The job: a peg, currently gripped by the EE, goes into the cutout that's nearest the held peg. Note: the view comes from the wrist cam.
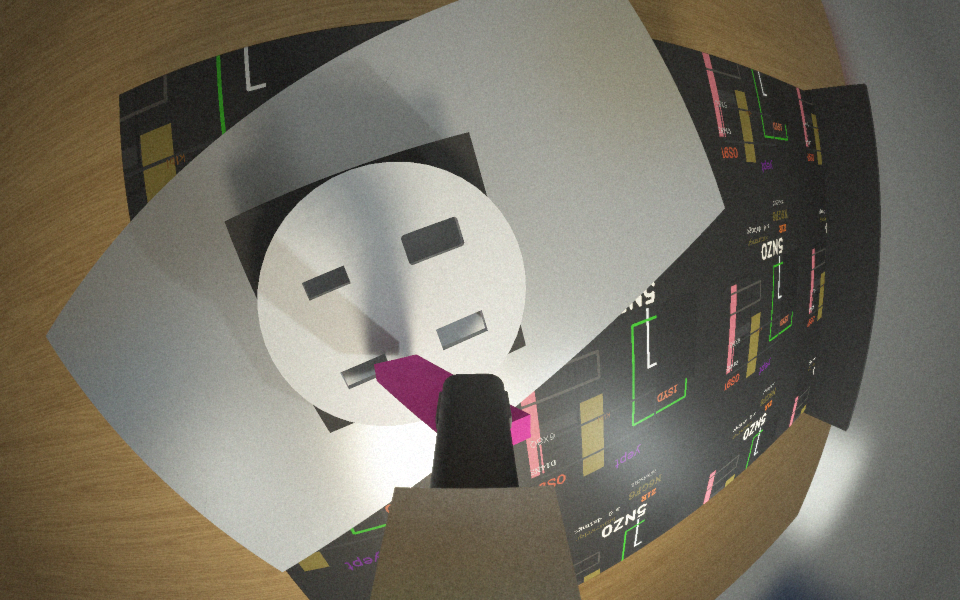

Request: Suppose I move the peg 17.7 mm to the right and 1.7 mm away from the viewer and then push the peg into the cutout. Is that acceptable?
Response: Not yet. That move goes the wrong way. Swing the peg's back end 14° to the left and 6° away from the viewer, pivoting on its tip. Turn it 16° anticlockwise, as seen from its back end. Shift the peg 17.7 mm to the left and 1.7 mm away from the viewer. Then push it straight in.
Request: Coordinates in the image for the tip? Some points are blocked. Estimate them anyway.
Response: x=396, y=367
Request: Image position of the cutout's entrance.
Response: x=366, y=371
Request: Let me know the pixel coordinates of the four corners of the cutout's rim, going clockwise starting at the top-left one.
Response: x=340, y=372, x=384, y=353, x=392, y=370, x=348, y=389
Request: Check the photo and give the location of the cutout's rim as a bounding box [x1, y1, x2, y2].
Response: [340, 353, 392, 389]
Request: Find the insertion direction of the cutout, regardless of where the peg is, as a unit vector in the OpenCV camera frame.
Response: [-0.37, -0.29, 0.88]
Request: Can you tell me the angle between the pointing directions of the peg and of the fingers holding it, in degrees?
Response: 34
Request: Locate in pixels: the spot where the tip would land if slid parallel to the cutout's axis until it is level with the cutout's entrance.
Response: x=393, y=360
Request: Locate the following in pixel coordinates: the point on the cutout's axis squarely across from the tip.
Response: x=368, y=379
